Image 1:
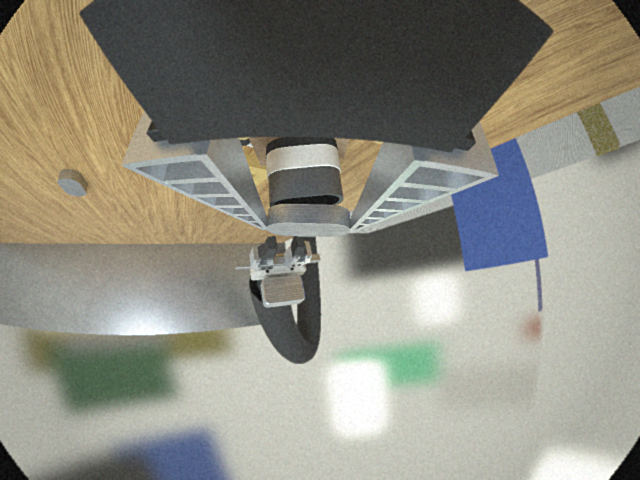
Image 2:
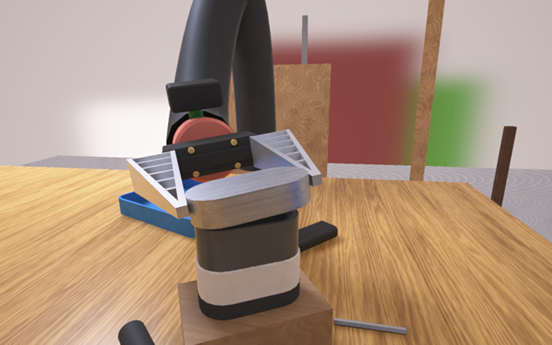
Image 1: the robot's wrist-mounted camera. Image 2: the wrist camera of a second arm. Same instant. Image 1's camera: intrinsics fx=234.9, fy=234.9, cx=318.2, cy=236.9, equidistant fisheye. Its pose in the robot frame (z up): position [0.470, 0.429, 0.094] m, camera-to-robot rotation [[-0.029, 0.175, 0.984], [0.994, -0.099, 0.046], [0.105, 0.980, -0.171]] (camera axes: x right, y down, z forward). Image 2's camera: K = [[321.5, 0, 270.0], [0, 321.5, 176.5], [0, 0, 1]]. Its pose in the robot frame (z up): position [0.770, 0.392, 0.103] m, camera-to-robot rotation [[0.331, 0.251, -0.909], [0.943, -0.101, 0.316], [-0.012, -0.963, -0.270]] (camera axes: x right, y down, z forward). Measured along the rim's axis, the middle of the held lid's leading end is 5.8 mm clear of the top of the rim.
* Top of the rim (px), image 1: [306, 202]
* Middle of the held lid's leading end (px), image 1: [308, 212]
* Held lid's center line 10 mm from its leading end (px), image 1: [308, 226]
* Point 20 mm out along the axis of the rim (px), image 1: [309, 230]
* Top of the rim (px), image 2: [247, 214]
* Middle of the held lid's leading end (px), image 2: [252, 207]
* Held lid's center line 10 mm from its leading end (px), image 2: [248, 187]
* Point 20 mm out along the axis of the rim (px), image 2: [246, 176]
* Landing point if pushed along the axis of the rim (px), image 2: [252, 218]
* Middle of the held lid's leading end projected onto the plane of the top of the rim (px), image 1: [308, 205]

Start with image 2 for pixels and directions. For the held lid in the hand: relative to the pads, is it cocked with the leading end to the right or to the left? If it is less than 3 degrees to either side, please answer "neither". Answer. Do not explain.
neither

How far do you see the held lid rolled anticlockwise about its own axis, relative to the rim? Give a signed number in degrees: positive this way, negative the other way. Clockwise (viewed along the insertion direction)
-1

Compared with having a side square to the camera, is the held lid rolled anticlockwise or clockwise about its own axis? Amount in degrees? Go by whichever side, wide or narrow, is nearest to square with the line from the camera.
Anticlockwise, 12 degrees

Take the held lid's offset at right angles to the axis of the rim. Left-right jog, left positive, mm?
2.3 mm

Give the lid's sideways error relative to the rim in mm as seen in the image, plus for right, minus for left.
+2.3 mm

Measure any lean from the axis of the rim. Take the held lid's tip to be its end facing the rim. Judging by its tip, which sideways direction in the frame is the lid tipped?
Right

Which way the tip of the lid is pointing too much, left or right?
It points too much to the right.

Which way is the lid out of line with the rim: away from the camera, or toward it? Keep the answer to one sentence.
It is out of line toward the camera.

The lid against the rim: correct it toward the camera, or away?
away

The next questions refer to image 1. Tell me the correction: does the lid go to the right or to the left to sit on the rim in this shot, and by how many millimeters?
To the left, 0.9 millimeters
